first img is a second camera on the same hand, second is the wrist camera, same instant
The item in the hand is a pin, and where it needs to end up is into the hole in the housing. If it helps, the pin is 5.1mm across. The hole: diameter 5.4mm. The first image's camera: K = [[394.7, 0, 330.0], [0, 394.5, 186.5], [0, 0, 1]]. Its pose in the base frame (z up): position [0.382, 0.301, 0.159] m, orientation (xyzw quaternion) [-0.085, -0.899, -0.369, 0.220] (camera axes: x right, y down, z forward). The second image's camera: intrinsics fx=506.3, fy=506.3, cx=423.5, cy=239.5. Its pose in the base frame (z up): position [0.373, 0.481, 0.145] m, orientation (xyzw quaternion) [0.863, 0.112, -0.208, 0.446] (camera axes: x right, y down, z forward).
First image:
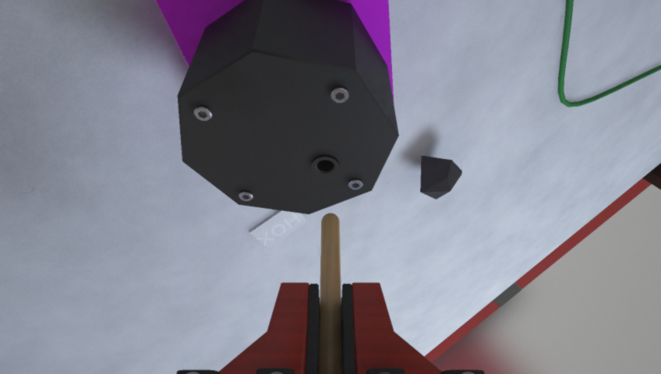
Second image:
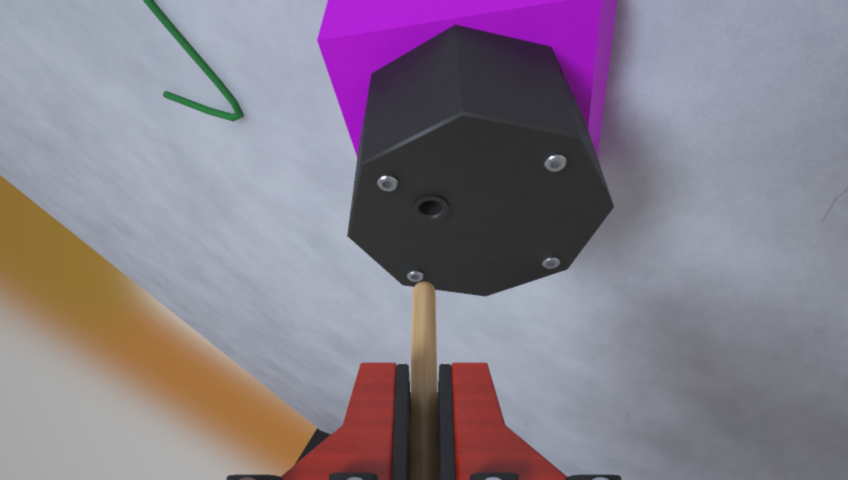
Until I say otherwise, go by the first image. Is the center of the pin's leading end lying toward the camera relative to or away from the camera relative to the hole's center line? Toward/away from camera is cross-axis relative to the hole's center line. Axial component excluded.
toward

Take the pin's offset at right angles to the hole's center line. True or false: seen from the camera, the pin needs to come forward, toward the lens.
False
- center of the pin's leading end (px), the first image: (330, 214)
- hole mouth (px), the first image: (325, 166)
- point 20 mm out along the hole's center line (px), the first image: (324, 218)
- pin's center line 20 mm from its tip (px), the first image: (330, 280)
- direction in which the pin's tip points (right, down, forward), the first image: [0.00, -0.76, 0.65]
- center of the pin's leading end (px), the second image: (423, 283)
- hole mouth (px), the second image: (430, 209)
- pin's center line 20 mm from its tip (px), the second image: (423, 366)
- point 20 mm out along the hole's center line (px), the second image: (431, 275)
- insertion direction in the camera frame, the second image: [0.00, -0.76, 0.65]
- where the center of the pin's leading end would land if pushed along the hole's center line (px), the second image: (423, 216)
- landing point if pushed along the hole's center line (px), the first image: (330, 161)
